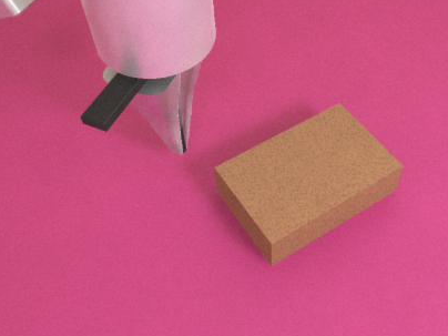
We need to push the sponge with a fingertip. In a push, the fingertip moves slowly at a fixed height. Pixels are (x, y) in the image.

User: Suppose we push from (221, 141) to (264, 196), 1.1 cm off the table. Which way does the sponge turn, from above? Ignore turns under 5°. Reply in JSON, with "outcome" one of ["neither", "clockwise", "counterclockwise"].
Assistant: {"outcome": "counterclockwise"}
